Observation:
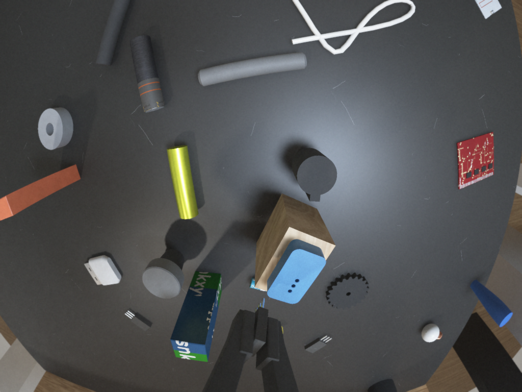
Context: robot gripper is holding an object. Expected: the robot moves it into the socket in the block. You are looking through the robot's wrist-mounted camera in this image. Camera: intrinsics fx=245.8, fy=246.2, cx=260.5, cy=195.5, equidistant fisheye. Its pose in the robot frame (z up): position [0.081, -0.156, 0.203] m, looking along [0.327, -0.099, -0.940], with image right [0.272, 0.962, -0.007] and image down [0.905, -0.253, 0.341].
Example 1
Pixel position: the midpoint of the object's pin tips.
(259, 303)
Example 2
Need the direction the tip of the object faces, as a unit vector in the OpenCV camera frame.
[0.08, -0.30, 0.95]
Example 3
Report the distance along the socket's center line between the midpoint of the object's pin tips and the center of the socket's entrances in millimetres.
9.5 mm
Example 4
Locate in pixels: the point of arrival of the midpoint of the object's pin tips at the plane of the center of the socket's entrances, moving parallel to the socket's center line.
(260, 294)
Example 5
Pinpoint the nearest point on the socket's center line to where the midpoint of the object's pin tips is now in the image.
(294, 295)
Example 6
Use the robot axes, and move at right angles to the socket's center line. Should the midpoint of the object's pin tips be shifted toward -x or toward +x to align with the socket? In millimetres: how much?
-x, 0.9 mm
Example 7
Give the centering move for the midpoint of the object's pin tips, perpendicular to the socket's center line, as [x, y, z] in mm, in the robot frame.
[-0.9, 23.5, 0.0]
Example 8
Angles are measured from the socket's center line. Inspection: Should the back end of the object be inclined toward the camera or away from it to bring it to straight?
The back end should be inclined 3° away from the camera.
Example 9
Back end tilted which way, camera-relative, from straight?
Toward the camera.
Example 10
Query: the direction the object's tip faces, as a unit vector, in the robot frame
[0.06, 0.06, -1.00]
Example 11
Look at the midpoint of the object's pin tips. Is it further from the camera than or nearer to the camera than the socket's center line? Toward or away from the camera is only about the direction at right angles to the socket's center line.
further
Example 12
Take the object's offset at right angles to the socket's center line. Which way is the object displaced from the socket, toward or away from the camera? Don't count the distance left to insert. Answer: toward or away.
away
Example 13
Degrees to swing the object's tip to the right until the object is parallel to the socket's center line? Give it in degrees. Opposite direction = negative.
-4
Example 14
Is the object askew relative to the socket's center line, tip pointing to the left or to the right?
right
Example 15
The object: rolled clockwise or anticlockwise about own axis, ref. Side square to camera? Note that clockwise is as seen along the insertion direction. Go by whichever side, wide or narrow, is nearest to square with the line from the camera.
clockwise
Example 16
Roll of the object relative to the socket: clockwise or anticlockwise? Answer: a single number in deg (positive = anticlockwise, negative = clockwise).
0
